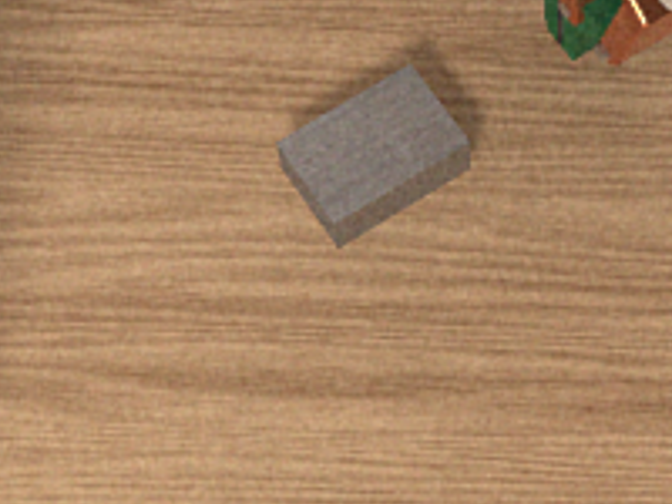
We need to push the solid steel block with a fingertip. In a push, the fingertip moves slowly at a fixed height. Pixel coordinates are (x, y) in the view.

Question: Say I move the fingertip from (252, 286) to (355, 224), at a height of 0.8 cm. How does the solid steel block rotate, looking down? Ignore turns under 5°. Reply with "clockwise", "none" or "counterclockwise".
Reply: counterclockwise
